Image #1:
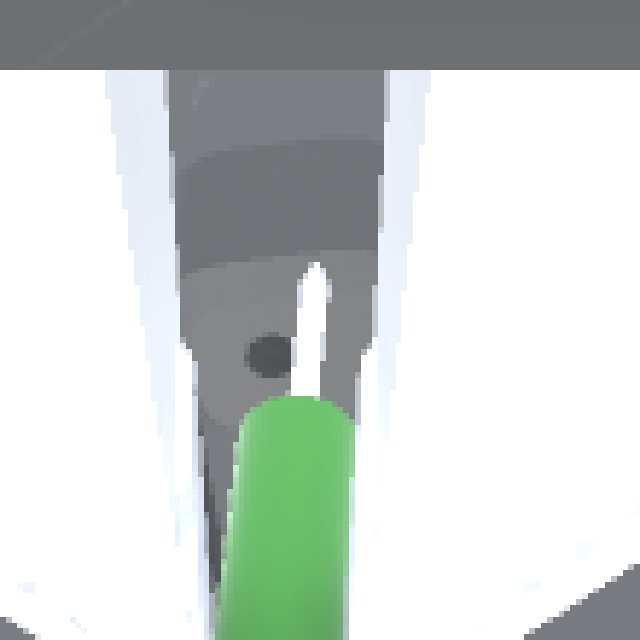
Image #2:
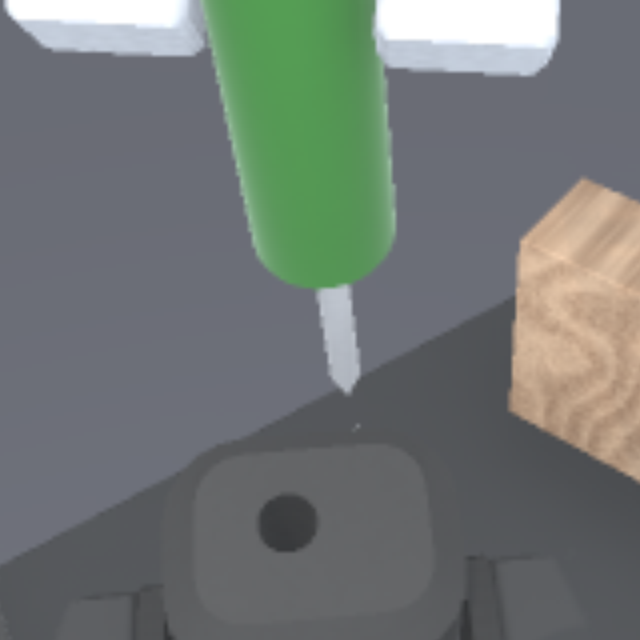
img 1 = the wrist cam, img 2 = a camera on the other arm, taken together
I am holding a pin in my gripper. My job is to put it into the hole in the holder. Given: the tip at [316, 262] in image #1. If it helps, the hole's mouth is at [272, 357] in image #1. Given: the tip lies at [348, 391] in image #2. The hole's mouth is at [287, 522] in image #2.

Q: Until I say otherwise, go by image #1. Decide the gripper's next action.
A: Swing the pin's back end 3° right, pivoting on its tip. Shift the pin 3.1 mm left and 8.6 mm to the far side. Then guide it straight in.
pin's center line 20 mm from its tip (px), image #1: [298, 446]
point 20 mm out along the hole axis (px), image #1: [269, 538]
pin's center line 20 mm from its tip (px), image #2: [323, 224]
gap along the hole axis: 0.9 mm
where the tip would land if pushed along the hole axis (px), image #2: [348, 398]
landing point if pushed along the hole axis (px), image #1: [316, 254]
